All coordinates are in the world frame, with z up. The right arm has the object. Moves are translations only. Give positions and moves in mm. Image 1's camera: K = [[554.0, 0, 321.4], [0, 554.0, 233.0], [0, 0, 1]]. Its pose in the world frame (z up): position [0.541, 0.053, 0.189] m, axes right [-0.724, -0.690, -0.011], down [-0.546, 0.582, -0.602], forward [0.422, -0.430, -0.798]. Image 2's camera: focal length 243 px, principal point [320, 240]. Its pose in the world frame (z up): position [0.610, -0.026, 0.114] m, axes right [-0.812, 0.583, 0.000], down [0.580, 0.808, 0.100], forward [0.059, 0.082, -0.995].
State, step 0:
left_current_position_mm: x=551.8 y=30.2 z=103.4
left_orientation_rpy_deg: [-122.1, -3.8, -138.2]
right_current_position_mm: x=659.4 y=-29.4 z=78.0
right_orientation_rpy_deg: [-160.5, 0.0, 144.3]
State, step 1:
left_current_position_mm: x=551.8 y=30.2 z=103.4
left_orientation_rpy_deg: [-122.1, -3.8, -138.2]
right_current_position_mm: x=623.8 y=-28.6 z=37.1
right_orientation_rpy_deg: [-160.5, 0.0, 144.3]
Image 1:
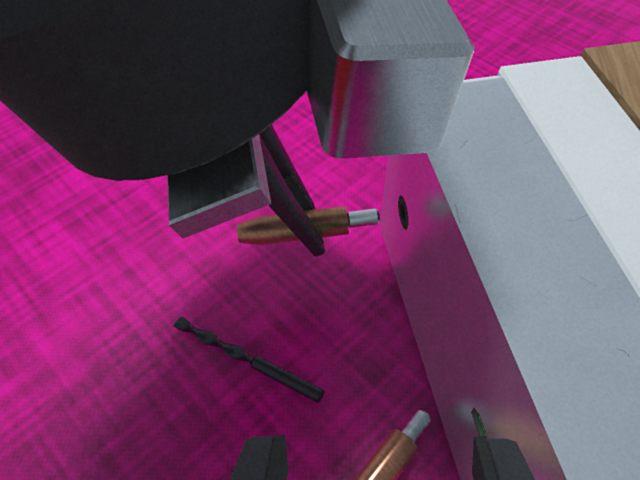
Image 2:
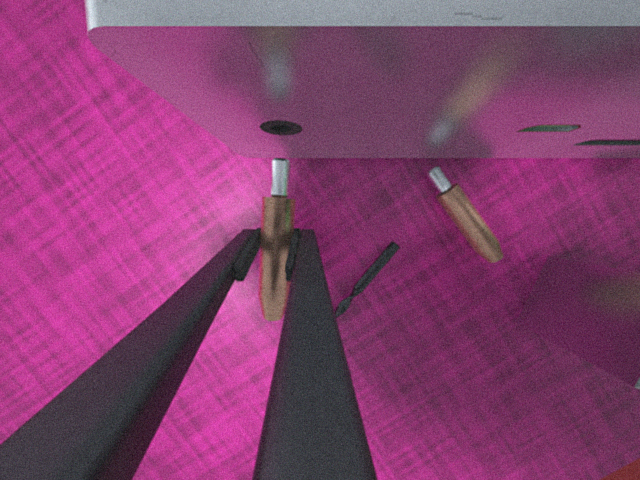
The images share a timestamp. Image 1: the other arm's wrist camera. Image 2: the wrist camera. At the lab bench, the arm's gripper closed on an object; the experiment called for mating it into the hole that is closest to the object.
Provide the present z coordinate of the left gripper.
103.4 mm
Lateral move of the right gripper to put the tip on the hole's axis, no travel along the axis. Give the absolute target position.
x=623.7 y=-28.5 z=37.2
